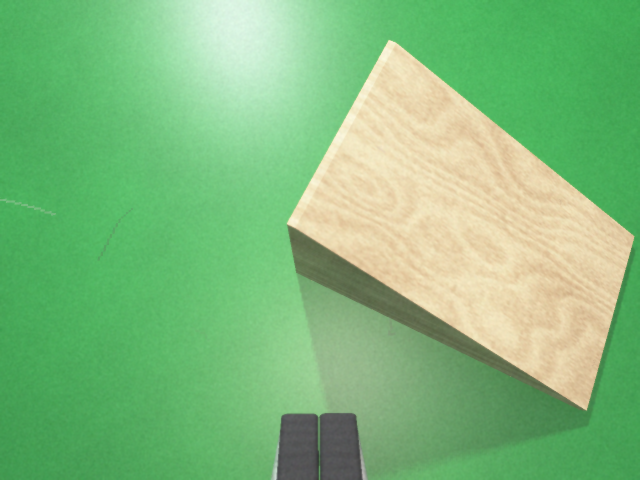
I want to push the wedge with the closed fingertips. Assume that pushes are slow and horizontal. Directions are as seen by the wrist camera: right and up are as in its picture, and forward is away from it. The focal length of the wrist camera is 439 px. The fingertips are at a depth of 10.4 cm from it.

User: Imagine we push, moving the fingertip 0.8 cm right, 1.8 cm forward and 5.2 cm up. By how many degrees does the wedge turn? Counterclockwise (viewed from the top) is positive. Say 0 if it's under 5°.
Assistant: -22
